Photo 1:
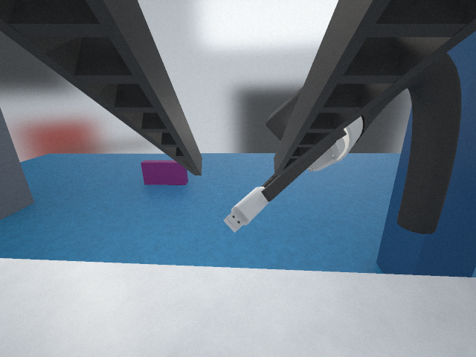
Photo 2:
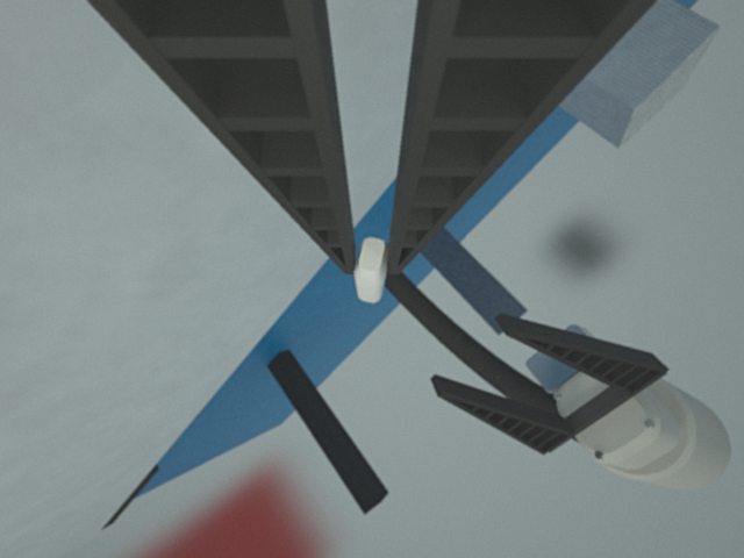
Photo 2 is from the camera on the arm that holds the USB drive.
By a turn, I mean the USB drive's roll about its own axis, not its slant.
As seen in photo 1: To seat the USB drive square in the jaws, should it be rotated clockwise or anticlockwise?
Clockwise
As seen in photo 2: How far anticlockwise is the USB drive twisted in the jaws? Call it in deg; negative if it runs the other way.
-12
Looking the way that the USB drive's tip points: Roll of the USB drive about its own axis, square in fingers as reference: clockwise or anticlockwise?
Clockwise
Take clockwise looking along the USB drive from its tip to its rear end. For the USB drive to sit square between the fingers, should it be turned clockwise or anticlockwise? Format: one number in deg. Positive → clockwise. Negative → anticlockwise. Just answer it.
12
